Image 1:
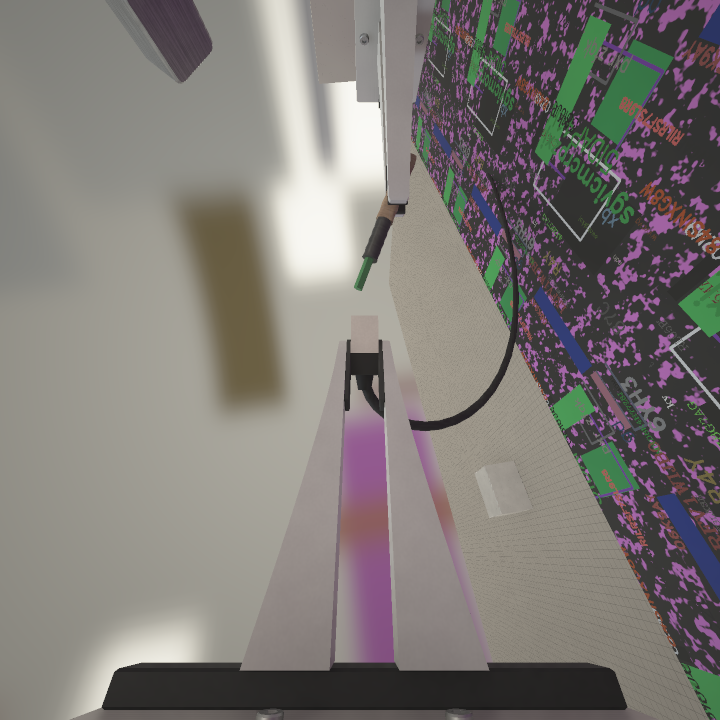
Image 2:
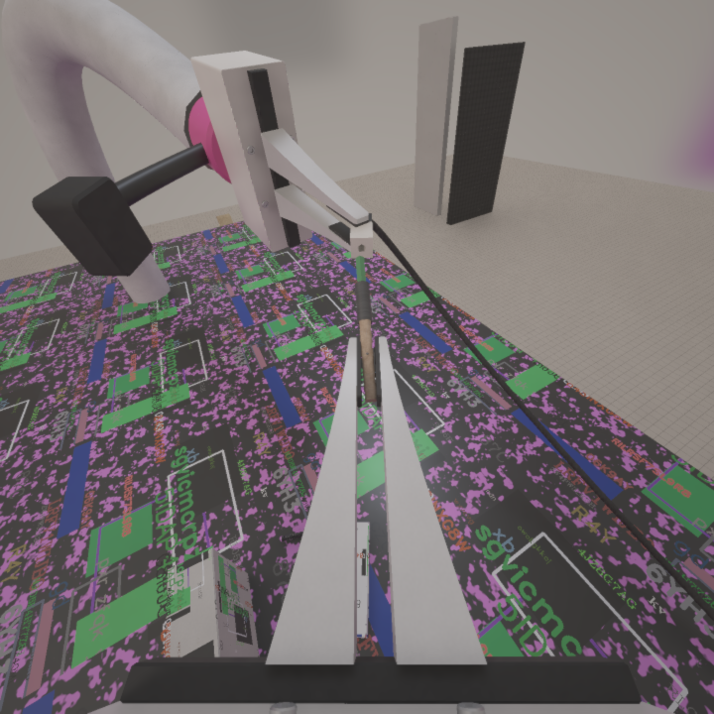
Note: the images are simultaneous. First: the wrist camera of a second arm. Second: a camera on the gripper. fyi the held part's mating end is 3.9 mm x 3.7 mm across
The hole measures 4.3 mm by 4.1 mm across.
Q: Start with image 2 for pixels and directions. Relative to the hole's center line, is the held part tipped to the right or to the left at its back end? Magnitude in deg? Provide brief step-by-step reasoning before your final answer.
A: Tip at (359,258)
50 mm back along its center line: (368,362)
If it were straight, that would be at (360,340)
The difference has a component of 8.3 px to the right
At about 2.64 px/mm, that's 8.3 / 2.64 = 3.1 mm
Its back end leans asin(3.1 / 50) = 4° that way, so its tip points to the left
So: right, 4°
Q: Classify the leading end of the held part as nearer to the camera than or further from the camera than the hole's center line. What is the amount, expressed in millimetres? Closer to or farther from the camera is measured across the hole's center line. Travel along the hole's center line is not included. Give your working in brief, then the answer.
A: Image 2: tip at (359,258), hole at (361,248)
Image 1: tip at (358,289), hole at (364,318)
Let g be the gap along the axis, d the offset away from image 2's camera, and s the offset to the right in image 2
s ≈ -0.9 mm
In image 2 it looks 4.2 mm out along the axis: 0.53 g + 0.85 d = 4.2
In image 1 it looks 12.2 mm out along the axis: 0.98 g - 0.19 s = 12.2
Solving: g = 12.3 mm, d = -2.7 mm
So: nearer, 2.7 mm
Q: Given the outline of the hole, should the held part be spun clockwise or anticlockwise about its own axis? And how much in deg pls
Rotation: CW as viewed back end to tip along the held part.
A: Unclear from this view: somewhere between 10° clockwise and 20° anticlockwise. A closer look or another angle would help.
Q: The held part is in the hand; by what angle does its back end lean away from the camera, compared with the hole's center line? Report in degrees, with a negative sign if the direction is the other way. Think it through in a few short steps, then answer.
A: If it were straight, the held part would be seen about 34° from end-on
It's seen about 54° from end-on
Its back end leans 54 - 34 = 20° further from the camera, so its tip points nearer to the camera
So: 20
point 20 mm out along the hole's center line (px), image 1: (364,271)
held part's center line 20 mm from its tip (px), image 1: (374,246)
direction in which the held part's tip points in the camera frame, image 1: [-0.34, 0.93, -0.12]
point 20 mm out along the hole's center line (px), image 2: (362,273)
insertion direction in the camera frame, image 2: [0.00, -0.77, 0.63]
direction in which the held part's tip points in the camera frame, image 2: [-0.07, -0.94, 0.33]
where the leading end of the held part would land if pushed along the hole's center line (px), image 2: (359,243)
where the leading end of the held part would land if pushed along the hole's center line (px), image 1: (358,317)
